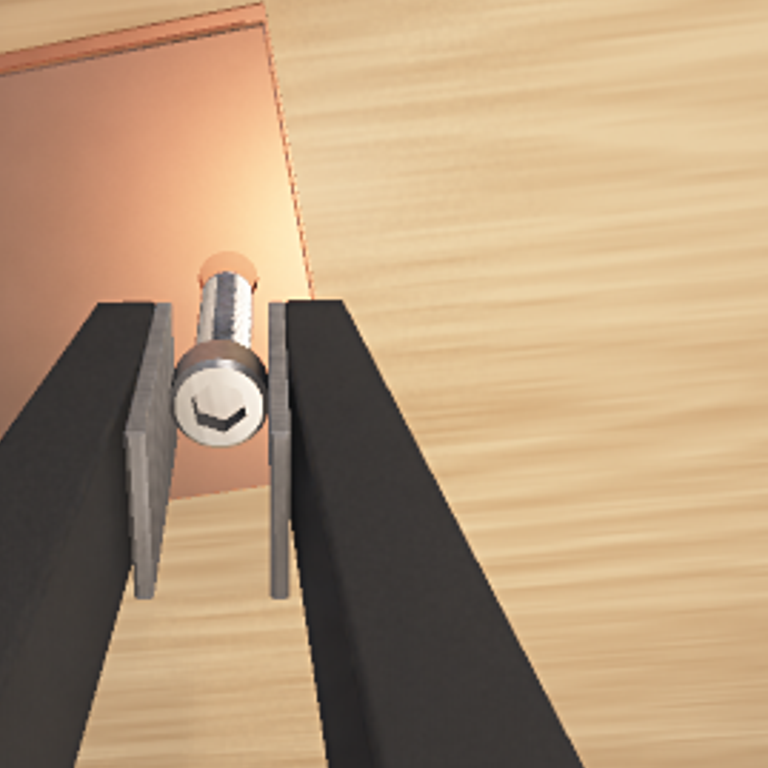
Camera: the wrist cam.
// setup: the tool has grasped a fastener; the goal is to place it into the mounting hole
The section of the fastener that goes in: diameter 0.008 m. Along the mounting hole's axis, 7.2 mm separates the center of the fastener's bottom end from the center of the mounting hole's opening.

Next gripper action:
It's lined up and straight, so push it straight in.
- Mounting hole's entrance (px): [228, 279]
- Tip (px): [227, 294]
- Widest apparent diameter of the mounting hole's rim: 59 px
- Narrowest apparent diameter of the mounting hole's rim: 55 px
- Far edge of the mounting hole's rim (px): [226, 306]
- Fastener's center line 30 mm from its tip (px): [220, 381]
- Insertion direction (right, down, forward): [0.03, -0.39, 0.92]
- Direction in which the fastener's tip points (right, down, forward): [0.02, -0.39, 0.92]
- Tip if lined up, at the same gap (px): [226, 295]
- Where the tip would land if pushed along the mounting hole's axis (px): [228, 277]
